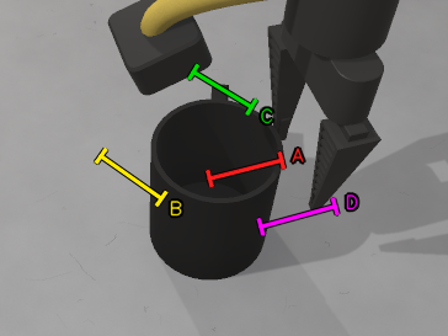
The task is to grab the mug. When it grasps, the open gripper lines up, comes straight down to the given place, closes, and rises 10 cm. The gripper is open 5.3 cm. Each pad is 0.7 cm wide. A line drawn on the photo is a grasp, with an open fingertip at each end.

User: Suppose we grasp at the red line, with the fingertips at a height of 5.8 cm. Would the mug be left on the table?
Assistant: No.
